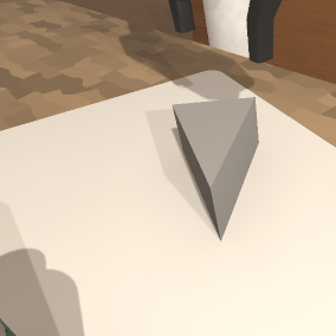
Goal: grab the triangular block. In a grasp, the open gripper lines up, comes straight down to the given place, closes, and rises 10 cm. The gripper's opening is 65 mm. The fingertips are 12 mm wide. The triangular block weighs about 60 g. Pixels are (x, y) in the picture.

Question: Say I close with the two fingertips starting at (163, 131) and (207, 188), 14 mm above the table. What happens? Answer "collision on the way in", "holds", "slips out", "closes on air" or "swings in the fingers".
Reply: collision on the way in
